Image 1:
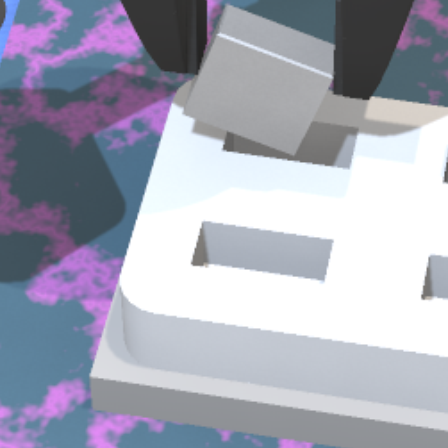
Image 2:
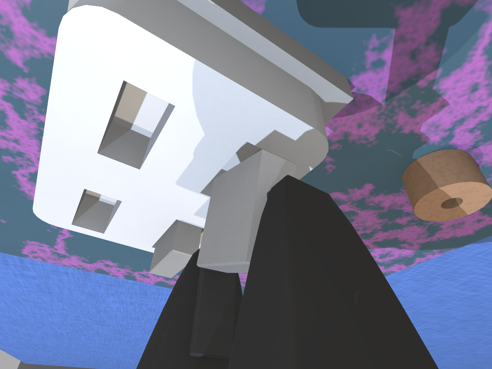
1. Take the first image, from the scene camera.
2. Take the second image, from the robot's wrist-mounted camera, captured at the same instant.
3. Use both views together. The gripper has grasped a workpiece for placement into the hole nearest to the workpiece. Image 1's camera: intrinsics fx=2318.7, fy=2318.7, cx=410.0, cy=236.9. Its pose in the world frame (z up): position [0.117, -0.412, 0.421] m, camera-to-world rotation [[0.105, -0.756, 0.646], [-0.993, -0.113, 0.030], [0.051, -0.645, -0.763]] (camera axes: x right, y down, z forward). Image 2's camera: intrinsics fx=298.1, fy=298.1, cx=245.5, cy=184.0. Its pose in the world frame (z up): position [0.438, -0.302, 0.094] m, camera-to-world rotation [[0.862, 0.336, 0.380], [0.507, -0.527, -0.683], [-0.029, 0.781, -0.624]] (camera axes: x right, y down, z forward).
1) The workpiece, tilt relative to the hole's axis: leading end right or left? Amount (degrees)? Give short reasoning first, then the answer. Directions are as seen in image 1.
Leading end at (242, 120)
20 mm back along its center line: (269, 61)
If it were straight, that would be at (241, 58)
The difference has a component of 28.2 px right
At about 4.59 px/mm, that's 28.2 / 4.59 = 6.1 mm
Its back end leans asin(6.1 / 20) = 18° that way, so its leading end points left
Final answer: Left, 18 deg

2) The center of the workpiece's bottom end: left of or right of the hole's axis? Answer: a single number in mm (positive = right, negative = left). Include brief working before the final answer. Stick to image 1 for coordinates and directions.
Leading end at (242, 120), hole at (290, 139)
Gap along the axis ≈ 6.0 mm
Pushed straight in, it lands at (242, 138)
Its miss has a component of 48.7 px left
Scale that way ≈ 4.42 px/mm
Offset = 48.7 / 4.42 = 11.0 mm
Final answer: -11.0

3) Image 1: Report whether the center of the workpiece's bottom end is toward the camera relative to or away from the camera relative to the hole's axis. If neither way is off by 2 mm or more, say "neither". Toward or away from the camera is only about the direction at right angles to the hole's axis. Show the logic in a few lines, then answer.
Image 1: leading end at (242, 120), hole at (290, 139)
Image 2: leading end at (251, 170), hole at (238, 177)
Let g be the gap along the axis, d the offset away from image 1's camera, and s the offset to the right in image 1
s ≈ -11.0 mm
In image 1 it looks 3.9 mm out along the axis: 0.68 g + 0.74 d + 0.01 s = 3.9
In image 2 it looks 3.5 mm across the axis (right is positive): 0.95 d - 0.32 s = 3.5
Solving: g = 5.9 mm, d = 0.0 mm
Final answer: neither

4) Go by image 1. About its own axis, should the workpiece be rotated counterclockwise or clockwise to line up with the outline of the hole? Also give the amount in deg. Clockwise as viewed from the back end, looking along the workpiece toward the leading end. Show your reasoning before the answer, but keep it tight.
Across its leading end, its midline runs from (188, 100) to (295, 140)
Matched to the hole, that would run from (188, 100) to (295, 140)
So it's rolled about 0°
Final answer: 0 deg

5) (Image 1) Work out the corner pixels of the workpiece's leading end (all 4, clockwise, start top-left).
(192, 86), (299, 126), (291, 155), (183, 114)

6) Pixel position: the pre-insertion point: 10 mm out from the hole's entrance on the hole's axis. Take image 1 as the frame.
(291, 108)

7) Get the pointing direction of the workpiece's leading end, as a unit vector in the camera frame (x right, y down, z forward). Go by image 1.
[-0.36, 0.61, 0.71]

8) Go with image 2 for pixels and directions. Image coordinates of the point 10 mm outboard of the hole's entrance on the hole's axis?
(236, 202)

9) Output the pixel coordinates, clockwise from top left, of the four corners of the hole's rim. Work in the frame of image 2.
(246, 141), (282, 159), (232, 205), (200, 192)

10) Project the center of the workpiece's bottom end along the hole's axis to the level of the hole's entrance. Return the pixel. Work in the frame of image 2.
(251, 155)

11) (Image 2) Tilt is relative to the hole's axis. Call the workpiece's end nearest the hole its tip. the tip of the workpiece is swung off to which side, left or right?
right

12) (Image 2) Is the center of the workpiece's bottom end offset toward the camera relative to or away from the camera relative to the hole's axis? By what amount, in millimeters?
Toward, 10.3 mm
